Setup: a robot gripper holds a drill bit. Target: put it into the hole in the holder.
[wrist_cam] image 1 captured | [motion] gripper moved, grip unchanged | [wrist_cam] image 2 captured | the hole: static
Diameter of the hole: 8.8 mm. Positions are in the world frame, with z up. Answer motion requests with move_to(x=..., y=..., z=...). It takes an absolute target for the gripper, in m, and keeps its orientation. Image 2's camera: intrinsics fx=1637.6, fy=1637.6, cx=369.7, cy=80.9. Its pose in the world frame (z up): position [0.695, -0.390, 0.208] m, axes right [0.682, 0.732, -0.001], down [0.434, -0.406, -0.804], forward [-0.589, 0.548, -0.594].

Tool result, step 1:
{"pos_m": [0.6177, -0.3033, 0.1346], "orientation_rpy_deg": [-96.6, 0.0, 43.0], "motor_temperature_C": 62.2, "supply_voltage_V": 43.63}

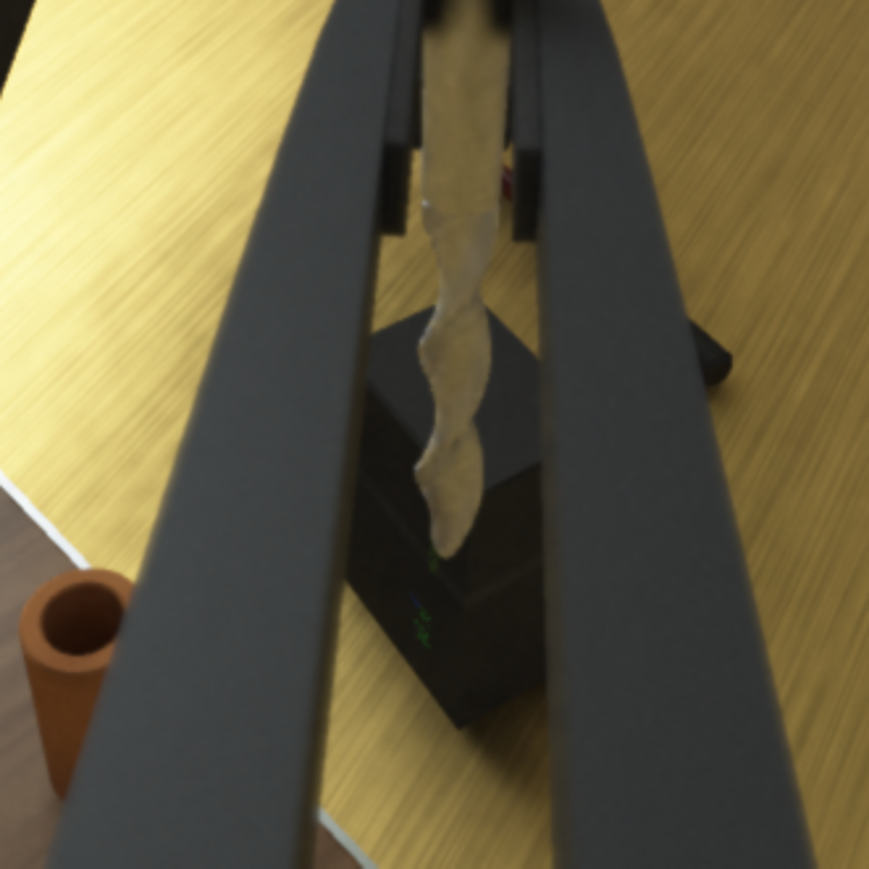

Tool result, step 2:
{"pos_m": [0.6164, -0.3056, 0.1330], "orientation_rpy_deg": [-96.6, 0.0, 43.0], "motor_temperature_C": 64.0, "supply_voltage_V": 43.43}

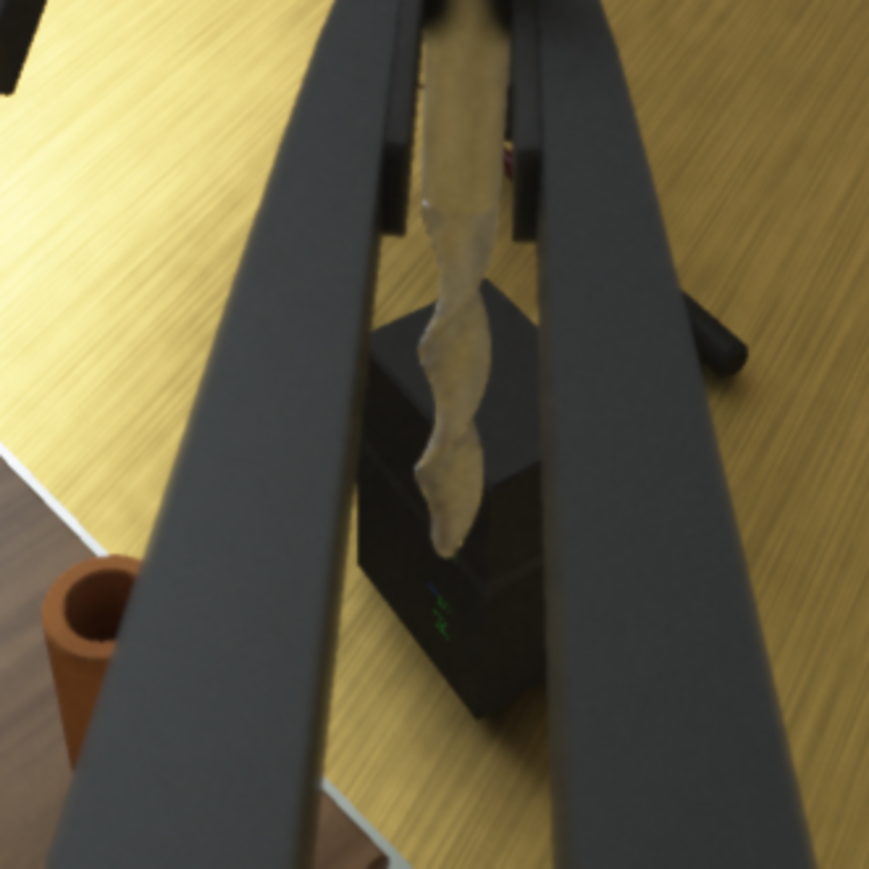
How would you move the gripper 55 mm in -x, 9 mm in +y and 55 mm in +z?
move_to(x=0.5614, y=-0.2966, z=0.1880)
